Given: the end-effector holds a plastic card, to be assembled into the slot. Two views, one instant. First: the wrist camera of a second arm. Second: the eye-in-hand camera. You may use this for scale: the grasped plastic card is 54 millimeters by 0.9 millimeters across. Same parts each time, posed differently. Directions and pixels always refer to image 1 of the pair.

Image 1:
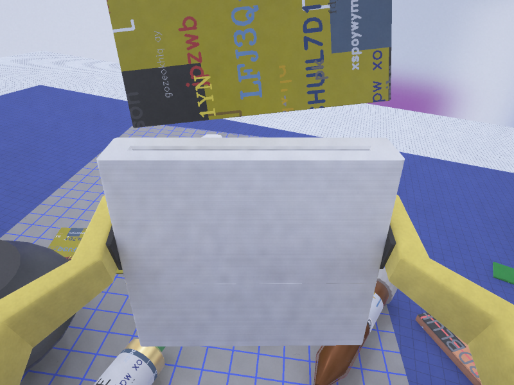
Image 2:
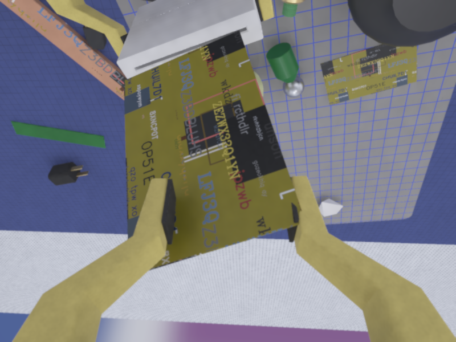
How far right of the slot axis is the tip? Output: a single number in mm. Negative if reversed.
2.0
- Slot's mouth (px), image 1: (251, 148)
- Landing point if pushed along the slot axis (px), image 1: (260, 152)
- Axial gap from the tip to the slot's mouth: 8.8 mm

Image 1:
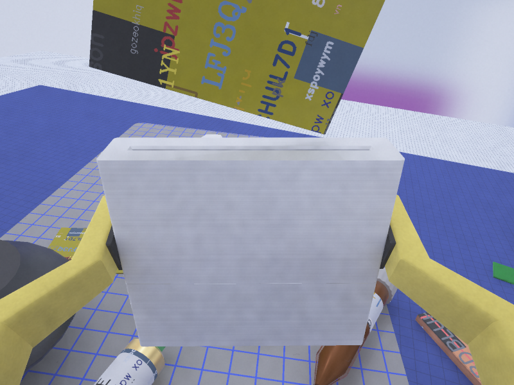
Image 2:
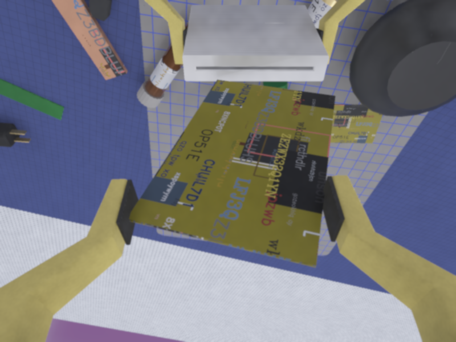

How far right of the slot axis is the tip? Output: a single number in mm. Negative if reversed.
-8.1
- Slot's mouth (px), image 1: (251, 148)
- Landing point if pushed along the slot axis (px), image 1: (216, 140)
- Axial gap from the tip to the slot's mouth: 9.2 mm
